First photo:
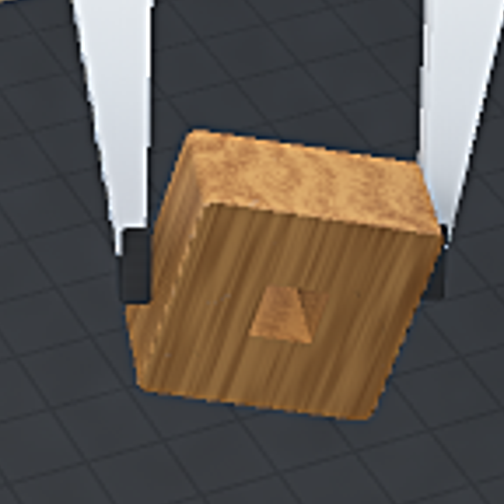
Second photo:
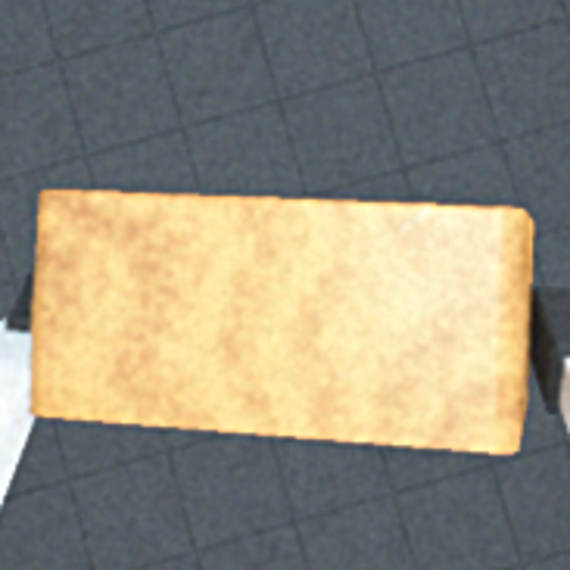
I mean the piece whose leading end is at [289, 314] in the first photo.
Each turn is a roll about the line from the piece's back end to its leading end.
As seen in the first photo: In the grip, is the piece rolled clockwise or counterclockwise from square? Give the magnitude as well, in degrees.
11° clockwise
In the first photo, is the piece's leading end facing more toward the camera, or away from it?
Toward
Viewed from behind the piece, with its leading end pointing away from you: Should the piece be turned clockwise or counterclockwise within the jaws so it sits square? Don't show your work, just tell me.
Clockwise
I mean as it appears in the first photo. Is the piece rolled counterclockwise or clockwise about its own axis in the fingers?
Clockwise
